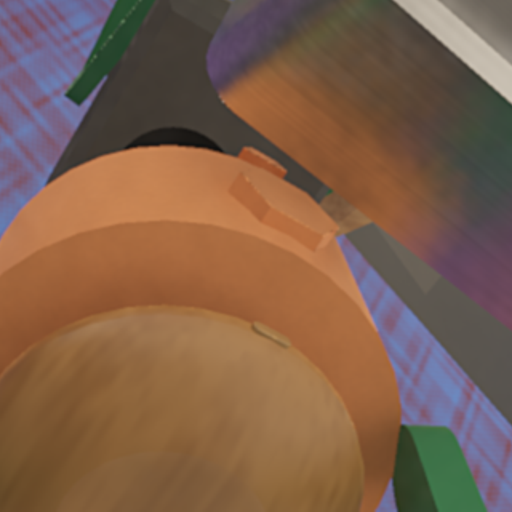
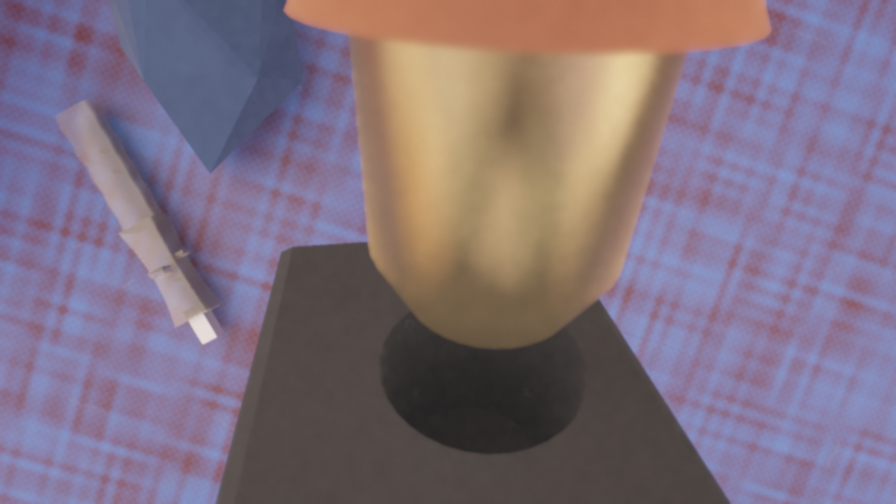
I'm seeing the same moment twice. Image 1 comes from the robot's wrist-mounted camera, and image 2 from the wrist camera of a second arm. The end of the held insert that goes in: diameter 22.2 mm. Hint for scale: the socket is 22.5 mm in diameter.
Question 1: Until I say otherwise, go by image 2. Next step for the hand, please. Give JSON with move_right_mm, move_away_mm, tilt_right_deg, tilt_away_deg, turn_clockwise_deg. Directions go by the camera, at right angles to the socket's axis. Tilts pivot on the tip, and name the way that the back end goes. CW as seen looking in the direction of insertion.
{"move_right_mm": 0.0, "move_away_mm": 0.0, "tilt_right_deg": 0, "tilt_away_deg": 0, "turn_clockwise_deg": 0}
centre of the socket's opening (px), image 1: [173, 186]
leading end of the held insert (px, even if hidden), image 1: [172, 209]
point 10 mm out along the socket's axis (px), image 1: [172, 209]
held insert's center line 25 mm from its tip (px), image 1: [169, 286]
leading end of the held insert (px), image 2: [489, 286]
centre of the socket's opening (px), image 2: [482, 358]
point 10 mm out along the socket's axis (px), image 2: [489, 287]
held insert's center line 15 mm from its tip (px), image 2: [503, 137]
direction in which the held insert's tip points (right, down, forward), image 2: [-0.02, 0.82, 0.57]
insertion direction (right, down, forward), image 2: [-0.02, 0.82, 0.57]
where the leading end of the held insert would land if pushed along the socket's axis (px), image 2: [482, 358]
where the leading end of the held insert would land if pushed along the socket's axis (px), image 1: [172, 186]
